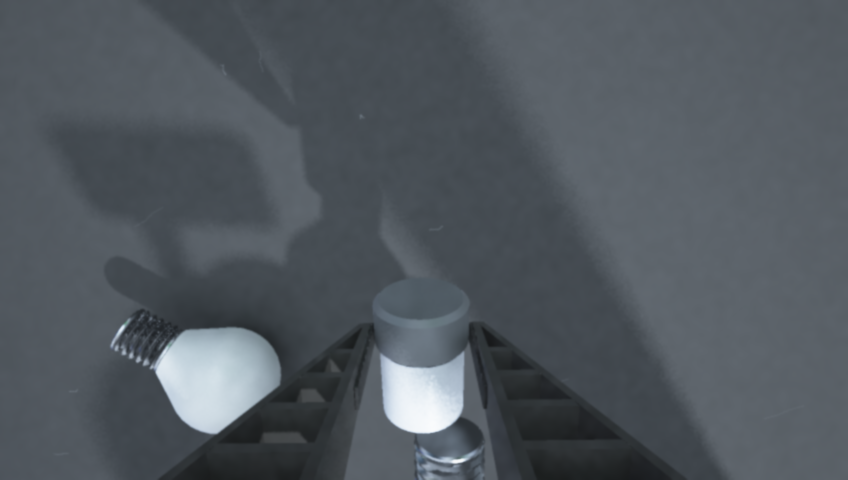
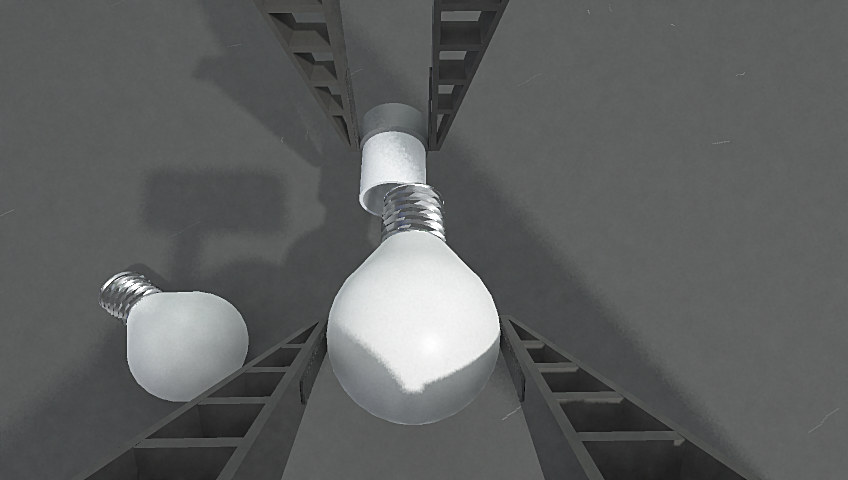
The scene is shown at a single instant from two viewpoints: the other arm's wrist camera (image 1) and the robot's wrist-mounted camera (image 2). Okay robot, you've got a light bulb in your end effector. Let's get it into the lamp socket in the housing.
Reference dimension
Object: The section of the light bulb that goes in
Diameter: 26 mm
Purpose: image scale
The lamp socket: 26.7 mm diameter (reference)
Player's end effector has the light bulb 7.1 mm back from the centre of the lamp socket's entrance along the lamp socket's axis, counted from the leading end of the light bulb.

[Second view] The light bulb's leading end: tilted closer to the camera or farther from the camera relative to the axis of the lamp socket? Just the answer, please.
Farther
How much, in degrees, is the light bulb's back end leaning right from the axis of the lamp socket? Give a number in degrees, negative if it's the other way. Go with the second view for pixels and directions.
0
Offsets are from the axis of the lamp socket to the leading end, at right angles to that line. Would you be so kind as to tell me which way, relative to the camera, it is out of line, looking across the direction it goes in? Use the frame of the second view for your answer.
Toward the camera
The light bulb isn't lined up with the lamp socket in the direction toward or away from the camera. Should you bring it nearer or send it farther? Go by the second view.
Farther
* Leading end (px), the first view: (449, 434)
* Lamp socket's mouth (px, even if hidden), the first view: (423, 402)
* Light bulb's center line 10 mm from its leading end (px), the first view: (449, 458)
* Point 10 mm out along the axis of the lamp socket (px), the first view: (423, 422)
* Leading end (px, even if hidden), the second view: (413, 202)
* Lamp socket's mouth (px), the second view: (393, 200)
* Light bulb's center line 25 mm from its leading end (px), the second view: (413, 250)
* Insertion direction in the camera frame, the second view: [-0.01, -0.88, 0.47]
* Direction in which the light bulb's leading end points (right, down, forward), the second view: [-0.01, -0.79, 0.61]
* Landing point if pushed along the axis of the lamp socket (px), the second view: (413, 188)
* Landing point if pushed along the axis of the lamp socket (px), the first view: (449, 419)
